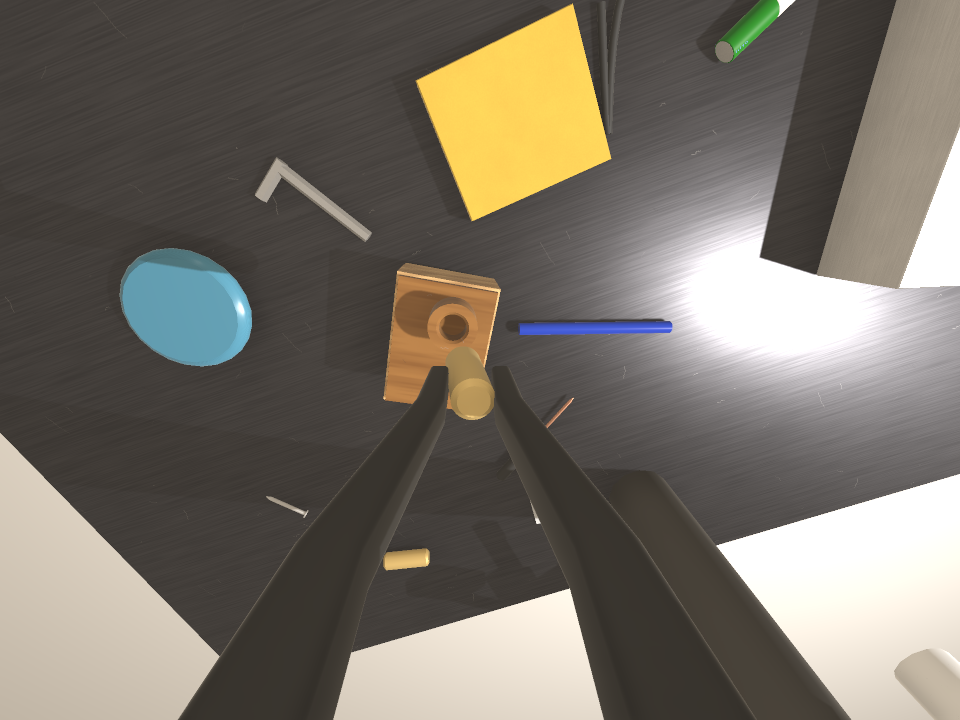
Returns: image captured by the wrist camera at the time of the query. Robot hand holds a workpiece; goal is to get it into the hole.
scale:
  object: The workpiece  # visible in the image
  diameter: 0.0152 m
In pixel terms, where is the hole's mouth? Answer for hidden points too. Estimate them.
[452, 328]

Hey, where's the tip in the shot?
[462, 361]

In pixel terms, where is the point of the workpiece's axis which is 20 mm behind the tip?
[467, 377]

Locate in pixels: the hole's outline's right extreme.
[466, 328]

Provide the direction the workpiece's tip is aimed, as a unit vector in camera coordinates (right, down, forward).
[-0.14, -0.30, 0.94]

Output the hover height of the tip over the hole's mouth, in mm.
57

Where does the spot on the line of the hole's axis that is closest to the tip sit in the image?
[451, 365]

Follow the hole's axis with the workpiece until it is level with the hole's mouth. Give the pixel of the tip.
[460, 325]

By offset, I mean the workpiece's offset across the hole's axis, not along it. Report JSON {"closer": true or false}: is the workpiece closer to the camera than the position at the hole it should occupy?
{"closer": true}

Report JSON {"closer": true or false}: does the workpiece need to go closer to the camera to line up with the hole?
{"closer": false}

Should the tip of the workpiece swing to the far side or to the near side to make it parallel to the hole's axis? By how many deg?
3 deg to the near side

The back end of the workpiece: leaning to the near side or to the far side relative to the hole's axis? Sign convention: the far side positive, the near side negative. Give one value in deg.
-3

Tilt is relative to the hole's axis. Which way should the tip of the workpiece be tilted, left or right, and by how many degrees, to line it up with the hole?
Right, 4 degrees

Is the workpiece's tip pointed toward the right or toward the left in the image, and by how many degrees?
Toward the left, 4°
